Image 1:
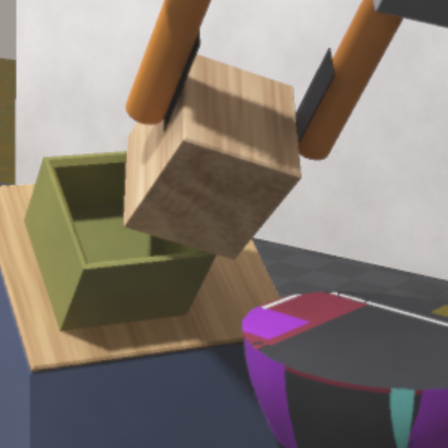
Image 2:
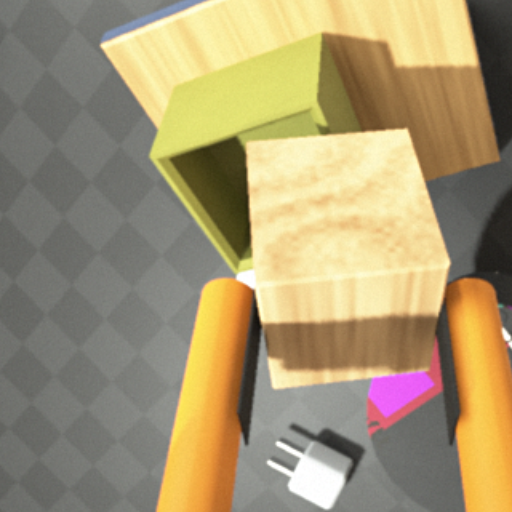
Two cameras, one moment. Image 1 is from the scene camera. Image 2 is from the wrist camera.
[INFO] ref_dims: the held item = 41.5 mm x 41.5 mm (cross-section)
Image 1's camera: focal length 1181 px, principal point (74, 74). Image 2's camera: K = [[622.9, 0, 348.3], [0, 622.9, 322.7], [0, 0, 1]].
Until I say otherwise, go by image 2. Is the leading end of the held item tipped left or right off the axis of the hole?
left

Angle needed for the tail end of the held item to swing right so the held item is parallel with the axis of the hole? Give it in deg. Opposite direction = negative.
-9

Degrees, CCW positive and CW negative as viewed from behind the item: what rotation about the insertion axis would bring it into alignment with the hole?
20°

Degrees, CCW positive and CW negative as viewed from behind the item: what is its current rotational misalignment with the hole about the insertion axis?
-20°

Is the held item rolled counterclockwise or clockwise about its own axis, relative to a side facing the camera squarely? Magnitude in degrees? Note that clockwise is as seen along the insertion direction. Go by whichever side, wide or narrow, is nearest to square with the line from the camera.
clockwise, 6°

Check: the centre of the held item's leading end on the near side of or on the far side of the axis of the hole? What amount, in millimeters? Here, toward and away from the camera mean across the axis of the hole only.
near side, 6.7 mm

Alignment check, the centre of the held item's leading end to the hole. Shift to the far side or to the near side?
far side
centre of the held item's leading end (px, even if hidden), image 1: (178, 198)
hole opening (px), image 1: (128, 204)
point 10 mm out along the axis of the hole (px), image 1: (135, 186)
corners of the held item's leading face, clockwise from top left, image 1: (128, 140), (228, 171), (231, 258), (124, 227)
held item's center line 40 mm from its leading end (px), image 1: (229, 128)
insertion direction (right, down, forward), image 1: [-0.22, 0.71, 0.67]
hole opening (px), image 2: (270, 199)
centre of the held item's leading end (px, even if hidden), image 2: (329, 195)
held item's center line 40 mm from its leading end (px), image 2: (348, 304)
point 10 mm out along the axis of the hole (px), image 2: (267, 222)
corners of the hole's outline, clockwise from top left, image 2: (166, 162), (309, 115), (363, 232), (239, 265)
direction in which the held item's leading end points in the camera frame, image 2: [-0.14, -0.79, 0.60]
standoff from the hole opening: 3.7 mm
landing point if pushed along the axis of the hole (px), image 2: (329, 187)
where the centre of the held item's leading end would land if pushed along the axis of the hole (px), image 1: (175, 204)

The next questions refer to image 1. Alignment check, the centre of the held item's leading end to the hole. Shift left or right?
left

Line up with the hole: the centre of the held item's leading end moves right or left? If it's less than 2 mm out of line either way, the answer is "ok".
left

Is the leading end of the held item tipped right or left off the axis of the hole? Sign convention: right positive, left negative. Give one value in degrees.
-9
